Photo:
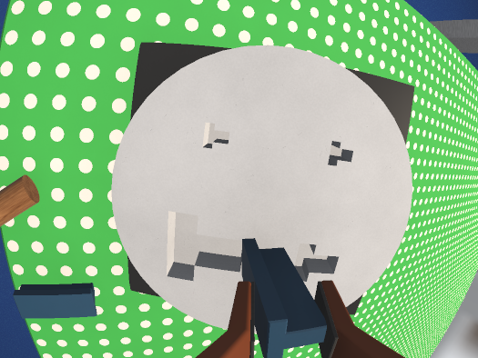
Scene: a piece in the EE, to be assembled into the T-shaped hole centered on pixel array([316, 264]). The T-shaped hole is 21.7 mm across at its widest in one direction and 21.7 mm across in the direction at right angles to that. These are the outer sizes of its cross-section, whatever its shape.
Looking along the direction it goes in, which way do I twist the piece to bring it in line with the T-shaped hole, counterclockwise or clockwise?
Twist it 7° clockwise.
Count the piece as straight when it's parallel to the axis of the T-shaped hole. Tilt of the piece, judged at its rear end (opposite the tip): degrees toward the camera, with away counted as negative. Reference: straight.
-3°
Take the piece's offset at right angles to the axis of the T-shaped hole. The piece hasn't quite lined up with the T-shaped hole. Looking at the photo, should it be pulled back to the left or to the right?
It should be pulled back to the right.
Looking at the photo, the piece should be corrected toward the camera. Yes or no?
No
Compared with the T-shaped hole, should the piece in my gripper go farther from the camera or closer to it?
It should go farther from the camera.
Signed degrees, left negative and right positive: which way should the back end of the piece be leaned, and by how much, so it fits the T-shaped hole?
-9°
